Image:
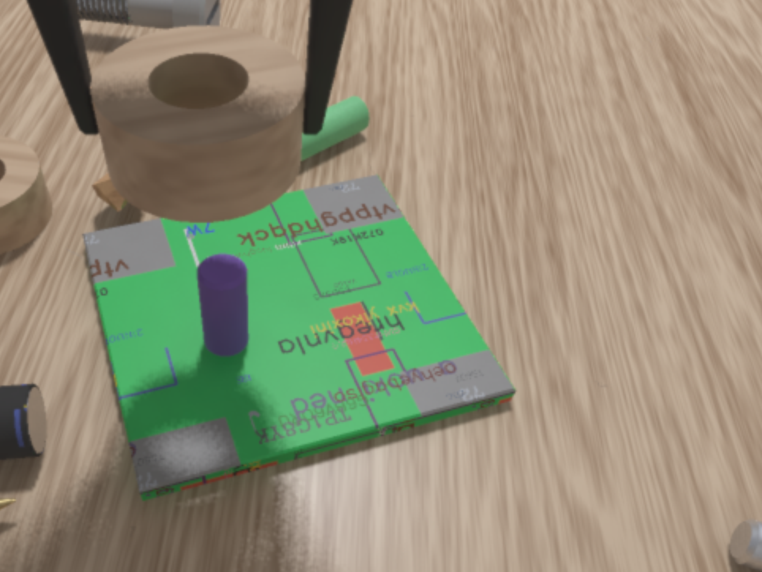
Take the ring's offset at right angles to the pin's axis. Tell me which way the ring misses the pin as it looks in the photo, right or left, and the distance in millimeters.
Left, 2.1 millimeters

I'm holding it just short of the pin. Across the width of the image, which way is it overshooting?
To the left.

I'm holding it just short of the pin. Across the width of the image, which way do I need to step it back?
To the right.
